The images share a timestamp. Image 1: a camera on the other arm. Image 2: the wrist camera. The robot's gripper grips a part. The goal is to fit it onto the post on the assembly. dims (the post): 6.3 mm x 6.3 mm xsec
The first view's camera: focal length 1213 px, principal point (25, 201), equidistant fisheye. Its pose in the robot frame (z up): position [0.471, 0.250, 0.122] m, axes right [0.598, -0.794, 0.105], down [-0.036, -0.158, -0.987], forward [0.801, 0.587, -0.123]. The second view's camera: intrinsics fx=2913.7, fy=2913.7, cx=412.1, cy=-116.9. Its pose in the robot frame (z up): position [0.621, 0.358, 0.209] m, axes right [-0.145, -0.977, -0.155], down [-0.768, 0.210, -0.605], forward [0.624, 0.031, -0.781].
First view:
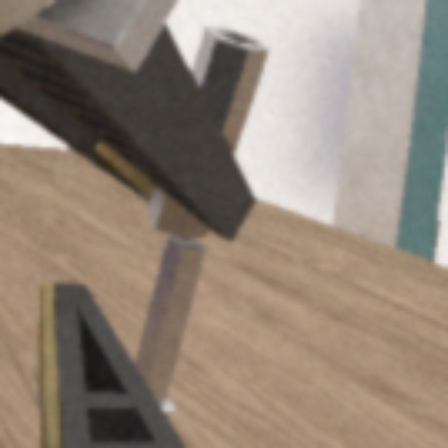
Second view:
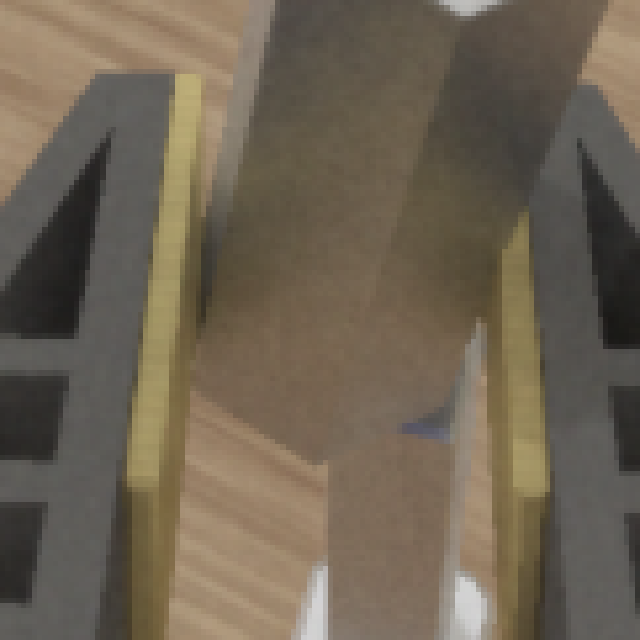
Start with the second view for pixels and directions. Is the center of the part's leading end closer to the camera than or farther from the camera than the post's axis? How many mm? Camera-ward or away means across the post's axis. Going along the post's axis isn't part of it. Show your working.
The second view: leading end at (318, 331), post at (407, 365)
The first view: leading end at (176, 226), post at (186, 241)
Let g be the gap along the axis, d the offset away from the second view's camera, and s the offset to the right in the second view
s ≈ -4.3 mm
In the second view it looks 1.3 mm out along the axis: 0.43 g + 0.9 d + 0.03 s = 1.3
In the first view it looks 2.5 mm out along the axis: 0.96 g + 0.23 d - 0.17 s = 2.5
Solving: g = 1.7 mm, d = 0.8 mm
=> 0.8 mm farther
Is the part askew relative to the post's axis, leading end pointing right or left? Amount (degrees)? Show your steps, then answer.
Leading end at (318, 331)
20 mm back along its center line: (377, 136)
If it were straight, that would be at (320, 116)
The difference has a component of 58.0 px right
At about 24.05 px/mm, that's 58.0 / 24.05 = 2.4 mm
Its tail end leans asin(2.4 / 20) = 7° that way, so its leading end points left
=> 7 deg left
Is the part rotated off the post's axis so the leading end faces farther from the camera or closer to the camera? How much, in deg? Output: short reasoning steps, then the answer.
If it were straight, the part would be seen about 26° from end-on
It's seen about 25° from end-on
Its tail end leans 26 - 25 = 1° closer to the camera, so its leading end points farther from the camera
=> 1 deg farther
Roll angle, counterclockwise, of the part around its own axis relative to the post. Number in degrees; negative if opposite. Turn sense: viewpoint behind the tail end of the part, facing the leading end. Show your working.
Across its leading end, its midline runs from (193, 322) to (443, 340)
Matched to the post, that would run from (198, 295) to (439, 368)
So it's rolled about 14° counterclockwise
=> 14
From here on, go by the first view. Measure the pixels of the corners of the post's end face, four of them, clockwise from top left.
(168, 236), (189, 236), (204, 246), (183, 246)
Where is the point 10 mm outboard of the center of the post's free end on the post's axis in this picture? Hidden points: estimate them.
(198, 195)
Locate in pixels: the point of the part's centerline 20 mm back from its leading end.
(204, 139)
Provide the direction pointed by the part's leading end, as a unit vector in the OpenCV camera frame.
[-0.25, 0.89, 0.39]
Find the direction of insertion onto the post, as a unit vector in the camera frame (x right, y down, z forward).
[-0.20, 0.94, 0.28]
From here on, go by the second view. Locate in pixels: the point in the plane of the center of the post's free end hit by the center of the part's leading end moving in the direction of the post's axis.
(318, 347)
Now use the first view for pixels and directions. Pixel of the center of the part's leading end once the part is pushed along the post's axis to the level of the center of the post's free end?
(174, 233)
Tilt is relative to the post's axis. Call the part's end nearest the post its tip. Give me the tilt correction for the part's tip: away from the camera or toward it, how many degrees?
Toward the camera, 6°
